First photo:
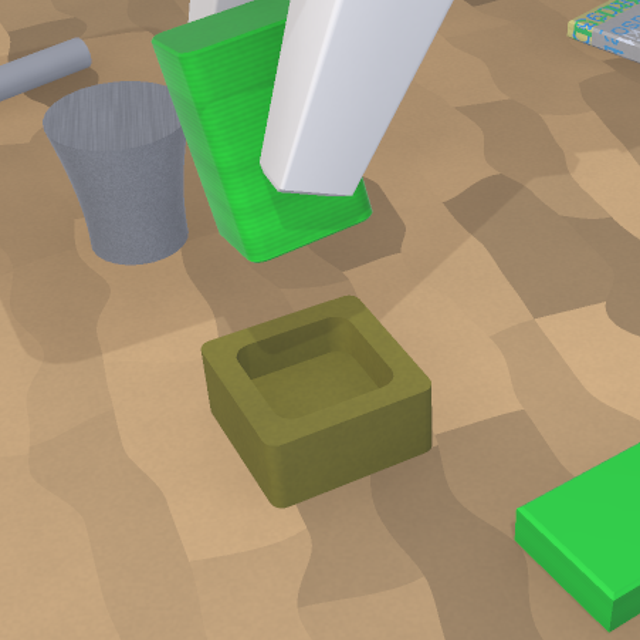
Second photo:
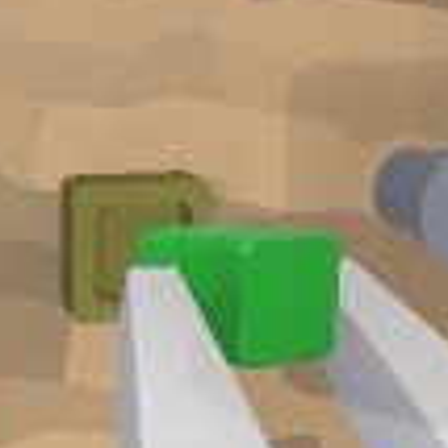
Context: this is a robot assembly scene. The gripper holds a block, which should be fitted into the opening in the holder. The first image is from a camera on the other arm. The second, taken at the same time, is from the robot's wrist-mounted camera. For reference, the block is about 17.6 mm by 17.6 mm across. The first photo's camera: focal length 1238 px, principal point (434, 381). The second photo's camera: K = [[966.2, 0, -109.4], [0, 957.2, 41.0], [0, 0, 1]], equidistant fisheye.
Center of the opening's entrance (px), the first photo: (314, 365)
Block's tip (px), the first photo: (294, 224)
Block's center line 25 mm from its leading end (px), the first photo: (235, 41)
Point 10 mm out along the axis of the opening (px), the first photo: (309, 310)
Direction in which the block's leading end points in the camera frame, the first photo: [0.24, 0.84, 0.48]
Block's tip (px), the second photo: (184, 280)
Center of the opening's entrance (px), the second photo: (143, 252)
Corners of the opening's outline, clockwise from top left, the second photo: (94, 205), (192, 200), (189, 297), (92, 304)
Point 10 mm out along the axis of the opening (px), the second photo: (158, 265)
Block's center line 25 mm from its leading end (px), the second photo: (282, 299)
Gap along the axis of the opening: 24.8 mm
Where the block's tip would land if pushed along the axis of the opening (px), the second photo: (143, 247)
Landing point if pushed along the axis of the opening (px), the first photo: (307, 367)

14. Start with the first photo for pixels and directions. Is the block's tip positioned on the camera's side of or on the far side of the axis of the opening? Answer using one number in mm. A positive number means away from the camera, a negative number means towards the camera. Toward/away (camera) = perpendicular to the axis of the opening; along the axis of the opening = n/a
-0.4

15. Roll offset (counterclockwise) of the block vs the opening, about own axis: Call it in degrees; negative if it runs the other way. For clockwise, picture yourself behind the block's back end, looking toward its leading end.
-3

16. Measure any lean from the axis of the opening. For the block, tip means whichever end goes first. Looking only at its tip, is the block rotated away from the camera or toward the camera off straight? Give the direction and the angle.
Toward the camera, 12°

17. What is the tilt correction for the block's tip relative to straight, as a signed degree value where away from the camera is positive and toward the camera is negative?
+12°

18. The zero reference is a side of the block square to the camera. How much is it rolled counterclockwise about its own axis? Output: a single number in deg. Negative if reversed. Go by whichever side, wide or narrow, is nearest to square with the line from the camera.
14

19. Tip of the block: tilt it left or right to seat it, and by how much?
Left by 12°

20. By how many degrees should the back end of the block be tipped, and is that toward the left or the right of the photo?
12°, toward the right.

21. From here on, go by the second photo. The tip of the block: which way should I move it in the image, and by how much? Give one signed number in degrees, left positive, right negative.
-15°

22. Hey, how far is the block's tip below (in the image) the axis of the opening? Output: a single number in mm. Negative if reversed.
-1.1

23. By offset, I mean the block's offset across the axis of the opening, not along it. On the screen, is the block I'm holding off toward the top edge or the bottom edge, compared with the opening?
top
